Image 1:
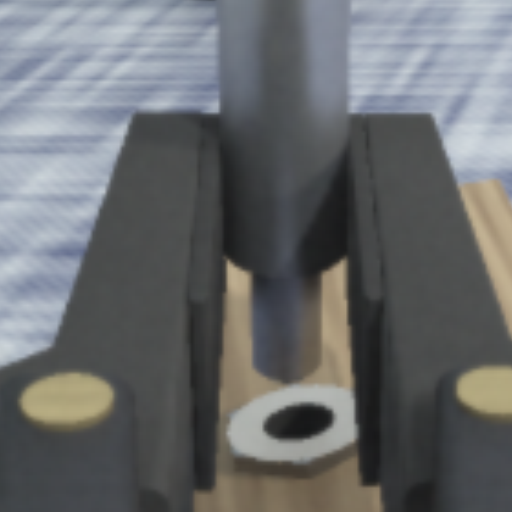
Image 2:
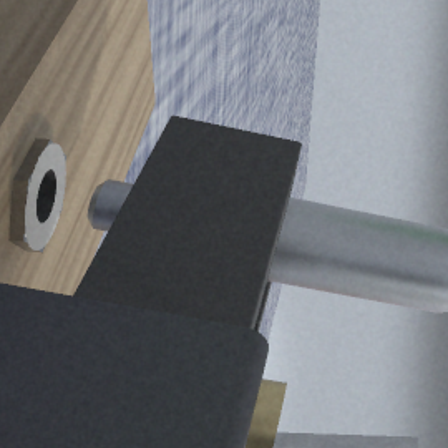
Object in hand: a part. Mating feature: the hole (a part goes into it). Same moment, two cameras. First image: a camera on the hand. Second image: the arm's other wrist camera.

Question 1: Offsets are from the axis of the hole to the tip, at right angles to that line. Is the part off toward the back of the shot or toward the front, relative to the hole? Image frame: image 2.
Toward the front

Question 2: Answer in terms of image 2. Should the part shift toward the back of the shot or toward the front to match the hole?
Toward the back

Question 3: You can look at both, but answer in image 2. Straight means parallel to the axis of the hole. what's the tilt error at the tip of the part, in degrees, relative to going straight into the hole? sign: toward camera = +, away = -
+2.8°

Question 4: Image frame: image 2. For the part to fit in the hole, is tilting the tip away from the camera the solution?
Yes

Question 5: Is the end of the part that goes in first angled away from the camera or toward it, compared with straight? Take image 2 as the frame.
toward

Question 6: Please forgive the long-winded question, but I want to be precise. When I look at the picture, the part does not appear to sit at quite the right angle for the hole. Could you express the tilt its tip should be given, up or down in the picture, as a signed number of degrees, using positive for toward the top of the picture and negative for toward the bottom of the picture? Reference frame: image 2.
-7.6°

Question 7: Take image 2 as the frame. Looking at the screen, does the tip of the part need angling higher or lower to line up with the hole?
Lower

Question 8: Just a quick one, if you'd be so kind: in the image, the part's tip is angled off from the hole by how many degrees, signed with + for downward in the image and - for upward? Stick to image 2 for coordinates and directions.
-7.6°
